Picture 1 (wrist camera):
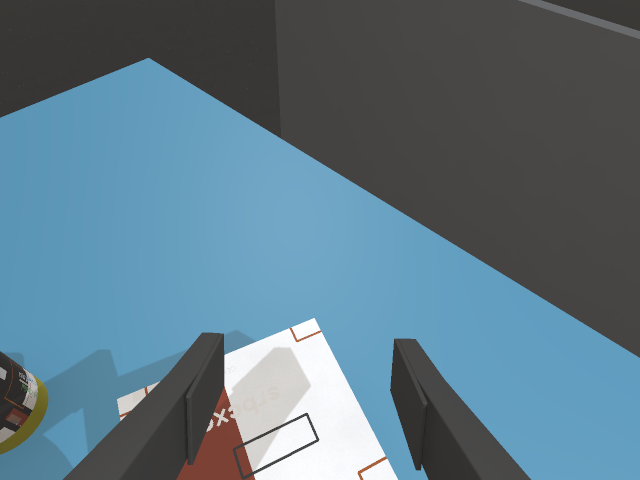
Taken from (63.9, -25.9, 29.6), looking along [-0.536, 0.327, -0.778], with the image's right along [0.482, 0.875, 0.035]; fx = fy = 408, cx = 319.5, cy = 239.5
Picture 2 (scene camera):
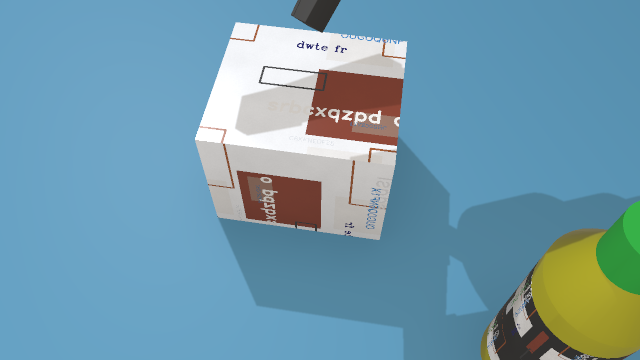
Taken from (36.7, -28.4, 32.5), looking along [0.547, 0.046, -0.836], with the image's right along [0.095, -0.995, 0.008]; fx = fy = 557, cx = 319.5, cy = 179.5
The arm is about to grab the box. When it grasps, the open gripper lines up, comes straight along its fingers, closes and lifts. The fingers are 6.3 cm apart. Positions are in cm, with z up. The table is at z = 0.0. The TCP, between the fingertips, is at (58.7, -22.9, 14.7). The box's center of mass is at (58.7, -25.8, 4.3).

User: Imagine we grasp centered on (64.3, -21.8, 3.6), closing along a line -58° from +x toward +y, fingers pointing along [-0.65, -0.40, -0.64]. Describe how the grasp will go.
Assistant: It slips out as the fingers close.
